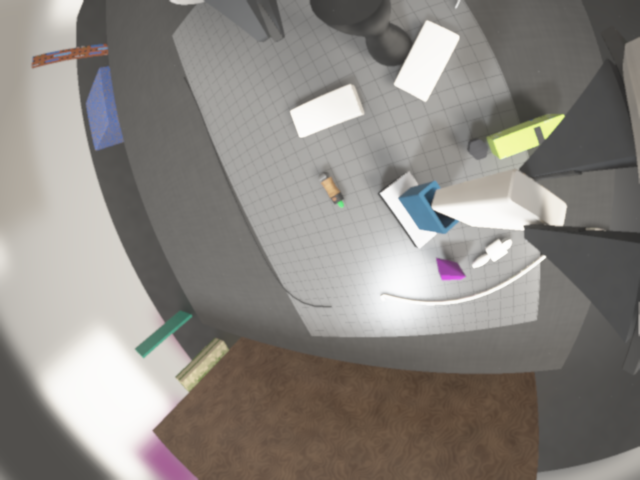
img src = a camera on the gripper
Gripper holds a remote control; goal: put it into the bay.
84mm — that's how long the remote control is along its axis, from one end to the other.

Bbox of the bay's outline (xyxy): [423, 185, 456, 229]
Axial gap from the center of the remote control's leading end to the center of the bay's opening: 0.0522 m

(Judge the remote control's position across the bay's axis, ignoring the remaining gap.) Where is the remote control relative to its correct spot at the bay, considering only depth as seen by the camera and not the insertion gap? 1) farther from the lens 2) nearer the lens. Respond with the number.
2

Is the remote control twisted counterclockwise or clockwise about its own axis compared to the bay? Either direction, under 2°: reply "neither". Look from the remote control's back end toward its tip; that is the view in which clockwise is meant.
Counterclockwise

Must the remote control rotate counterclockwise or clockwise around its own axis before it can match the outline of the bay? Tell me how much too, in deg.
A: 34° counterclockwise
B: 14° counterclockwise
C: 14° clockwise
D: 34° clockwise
D
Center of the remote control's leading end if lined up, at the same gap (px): (473, 206)

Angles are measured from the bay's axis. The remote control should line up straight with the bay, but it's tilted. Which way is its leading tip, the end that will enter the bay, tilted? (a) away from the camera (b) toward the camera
a

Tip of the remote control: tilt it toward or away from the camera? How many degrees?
Toward, 5°

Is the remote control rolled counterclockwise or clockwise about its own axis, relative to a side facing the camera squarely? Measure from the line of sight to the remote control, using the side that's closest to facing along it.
Clockwise
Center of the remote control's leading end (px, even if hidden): (456, 207)

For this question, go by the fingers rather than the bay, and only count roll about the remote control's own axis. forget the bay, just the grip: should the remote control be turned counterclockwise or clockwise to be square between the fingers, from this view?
counterclockwise

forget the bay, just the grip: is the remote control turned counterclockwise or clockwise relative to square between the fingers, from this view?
clockwise
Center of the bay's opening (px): (440, 207)
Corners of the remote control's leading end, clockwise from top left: (437, 190), (477, 208), (473, 225), (431, 207)
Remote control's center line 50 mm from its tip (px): (496, 205)
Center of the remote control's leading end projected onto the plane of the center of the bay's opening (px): (425, 208)
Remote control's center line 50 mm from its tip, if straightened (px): (503, 207)
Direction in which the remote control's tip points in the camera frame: [0.07, -0.09, 0.99]
